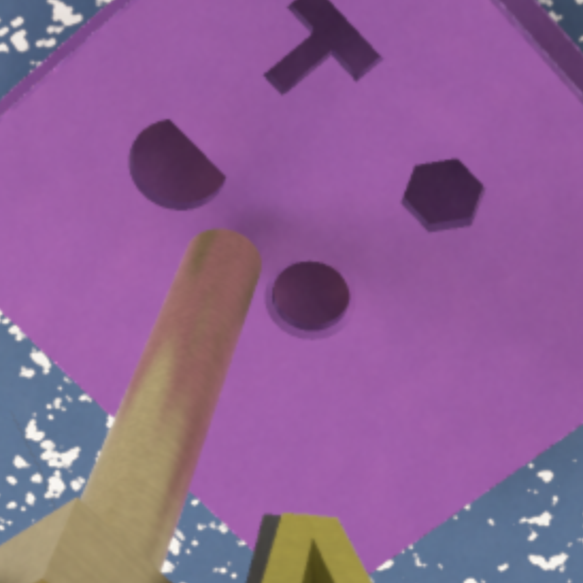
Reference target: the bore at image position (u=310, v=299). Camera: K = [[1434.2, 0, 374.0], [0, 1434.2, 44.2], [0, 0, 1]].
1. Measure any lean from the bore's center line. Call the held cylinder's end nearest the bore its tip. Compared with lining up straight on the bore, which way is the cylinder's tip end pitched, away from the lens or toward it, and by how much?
Toward the lens, 8.3°

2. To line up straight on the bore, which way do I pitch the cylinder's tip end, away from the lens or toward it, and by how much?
Away from the lens, 8.3°

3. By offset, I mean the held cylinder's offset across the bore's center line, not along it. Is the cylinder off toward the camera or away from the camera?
toward the camera

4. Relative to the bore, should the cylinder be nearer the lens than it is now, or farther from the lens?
Farther

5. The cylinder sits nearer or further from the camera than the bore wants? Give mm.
Nearer, 4.0 mm.

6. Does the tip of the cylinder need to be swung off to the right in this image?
No.

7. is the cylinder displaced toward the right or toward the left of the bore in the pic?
toward the left

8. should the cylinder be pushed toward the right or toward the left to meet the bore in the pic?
toward the right

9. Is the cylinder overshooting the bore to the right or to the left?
left
